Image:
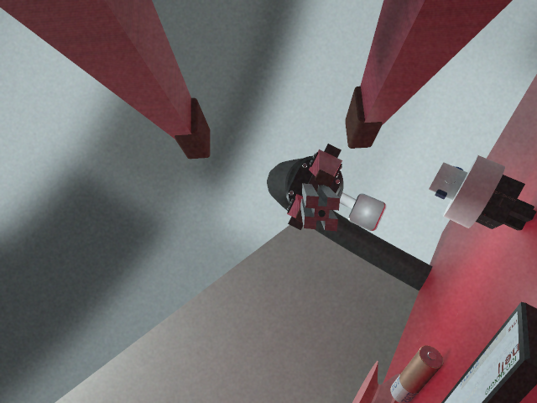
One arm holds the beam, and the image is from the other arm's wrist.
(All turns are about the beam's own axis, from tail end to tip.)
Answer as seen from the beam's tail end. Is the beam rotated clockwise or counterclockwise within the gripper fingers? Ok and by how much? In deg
21° clockwise
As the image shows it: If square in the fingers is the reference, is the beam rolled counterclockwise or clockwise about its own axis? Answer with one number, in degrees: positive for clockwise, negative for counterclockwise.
-21
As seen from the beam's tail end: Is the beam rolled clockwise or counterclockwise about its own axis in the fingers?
Clockwise
